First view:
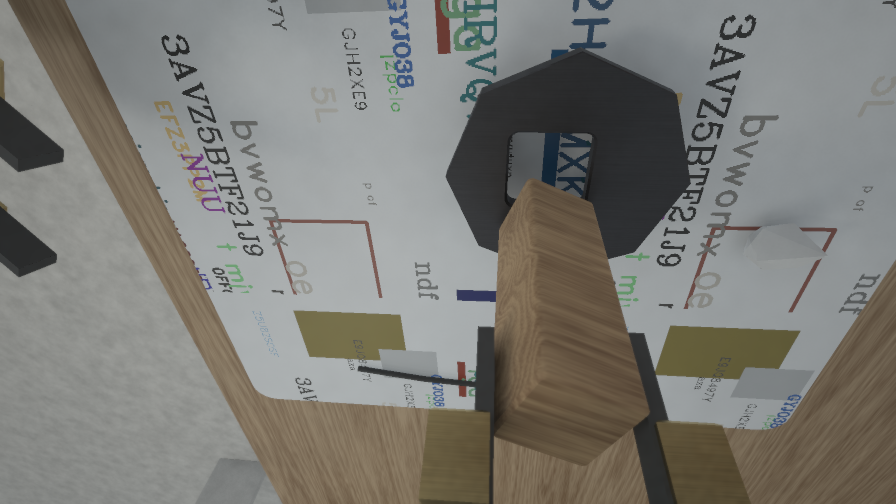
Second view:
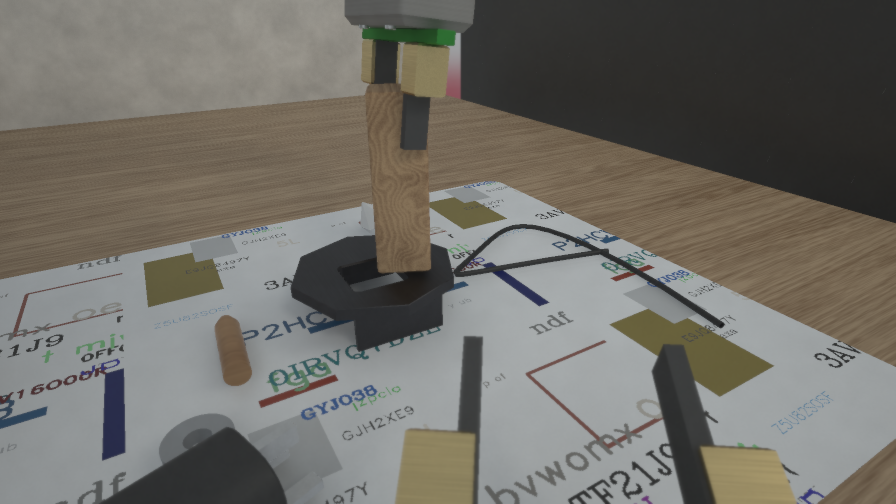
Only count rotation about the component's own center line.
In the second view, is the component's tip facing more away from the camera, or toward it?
away

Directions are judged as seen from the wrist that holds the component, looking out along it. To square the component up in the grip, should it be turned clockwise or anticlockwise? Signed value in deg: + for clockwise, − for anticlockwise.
-23
